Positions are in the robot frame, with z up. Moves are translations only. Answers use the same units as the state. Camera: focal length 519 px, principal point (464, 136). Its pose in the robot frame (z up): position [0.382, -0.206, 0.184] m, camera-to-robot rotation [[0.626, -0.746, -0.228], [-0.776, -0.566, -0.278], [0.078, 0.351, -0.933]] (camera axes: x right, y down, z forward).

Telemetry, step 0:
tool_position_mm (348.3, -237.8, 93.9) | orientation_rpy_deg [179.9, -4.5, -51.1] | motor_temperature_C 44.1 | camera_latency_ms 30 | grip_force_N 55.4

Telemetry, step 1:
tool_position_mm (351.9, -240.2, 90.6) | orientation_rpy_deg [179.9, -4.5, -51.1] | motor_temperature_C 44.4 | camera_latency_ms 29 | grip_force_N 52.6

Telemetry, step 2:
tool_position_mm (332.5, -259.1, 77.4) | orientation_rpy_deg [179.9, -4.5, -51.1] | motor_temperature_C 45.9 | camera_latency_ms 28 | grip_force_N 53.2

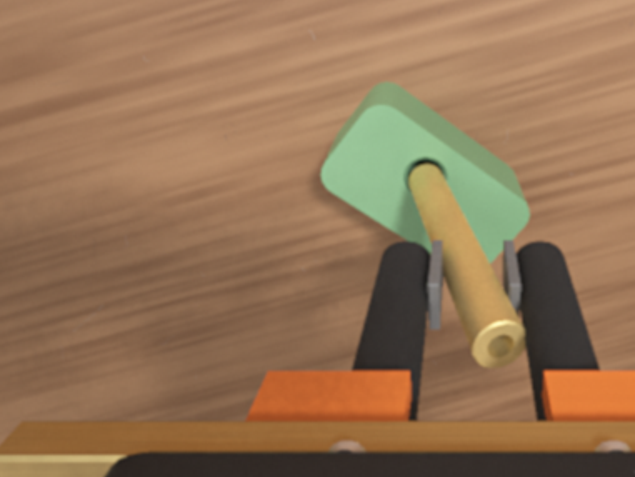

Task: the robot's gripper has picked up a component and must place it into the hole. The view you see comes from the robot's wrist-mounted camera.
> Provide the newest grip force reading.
53.2 N
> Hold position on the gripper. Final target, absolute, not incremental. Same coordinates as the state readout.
(332.5, -259.1, 77.4)
